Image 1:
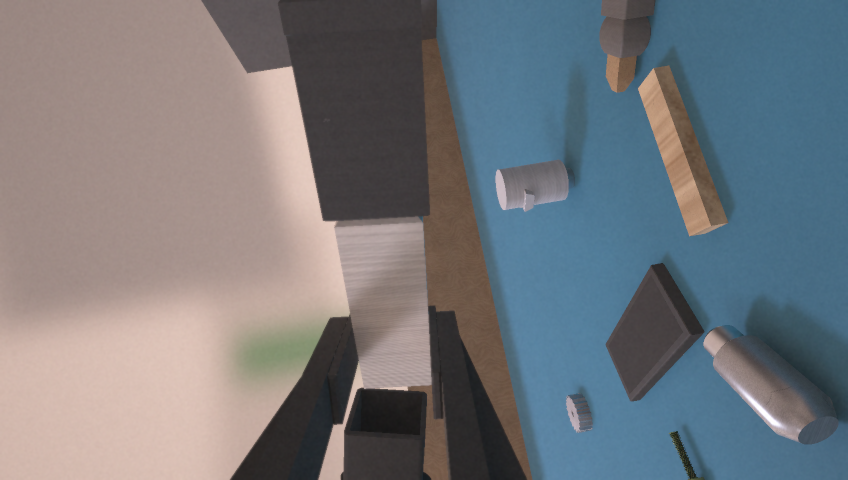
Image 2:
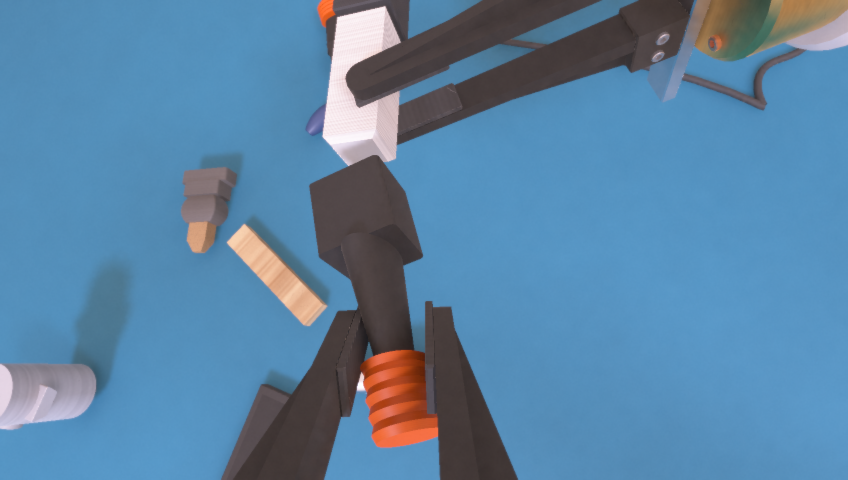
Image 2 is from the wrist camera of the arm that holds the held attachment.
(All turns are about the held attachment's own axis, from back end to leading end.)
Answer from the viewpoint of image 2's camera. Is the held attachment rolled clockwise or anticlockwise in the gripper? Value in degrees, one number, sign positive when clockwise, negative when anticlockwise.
-19

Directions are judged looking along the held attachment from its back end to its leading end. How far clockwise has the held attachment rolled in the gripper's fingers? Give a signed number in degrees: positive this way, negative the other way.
-19

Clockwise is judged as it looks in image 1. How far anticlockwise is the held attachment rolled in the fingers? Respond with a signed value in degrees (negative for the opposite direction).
-19
